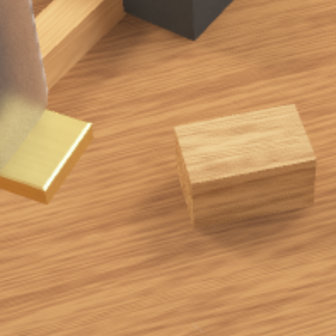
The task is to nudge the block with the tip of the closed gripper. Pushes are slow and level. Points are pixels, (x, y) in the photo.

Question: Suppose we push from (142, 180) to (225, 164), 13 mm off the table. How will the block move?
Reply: It slides, and turns clockwise by about 25° (seen from above).

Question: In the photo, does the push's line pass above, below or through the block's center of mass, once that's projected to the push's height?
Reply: Above it

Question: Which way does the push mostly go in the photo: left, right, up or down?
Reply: right
